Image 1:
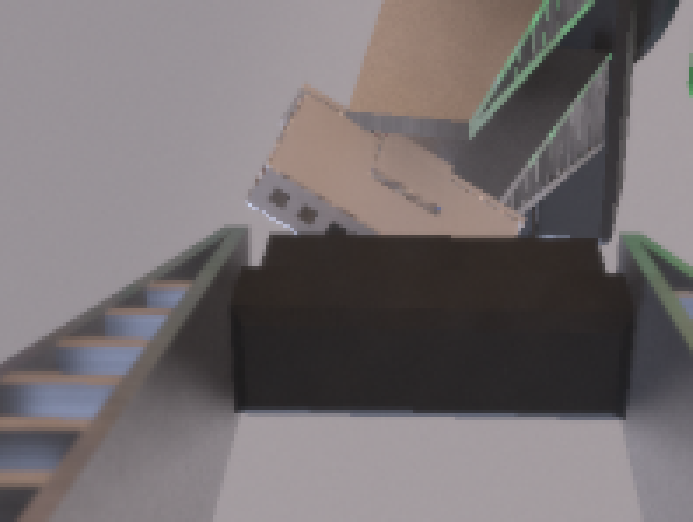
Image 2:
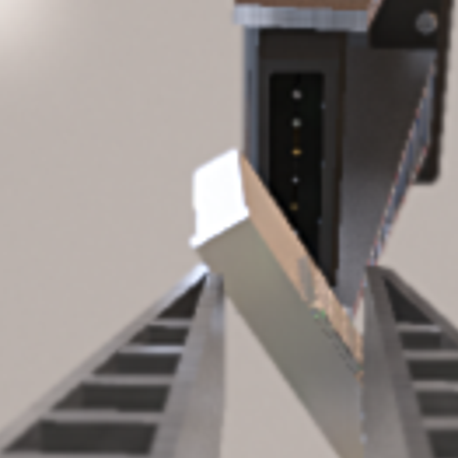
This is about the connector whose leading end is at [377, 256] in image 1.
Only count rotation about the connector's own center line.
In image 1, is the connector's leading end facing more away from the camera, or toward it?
toward

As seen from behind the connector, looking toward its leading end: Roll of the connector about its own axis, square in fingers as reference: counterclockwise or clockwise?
counterclockwise

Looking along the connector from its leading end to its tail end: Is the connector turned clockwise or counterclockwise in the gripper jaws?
clockwise

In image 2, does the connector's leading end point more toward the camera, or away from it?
away

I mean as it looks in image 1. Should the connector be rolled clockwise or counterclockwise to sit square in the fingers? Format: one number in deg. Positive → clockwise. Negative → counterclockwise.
-31
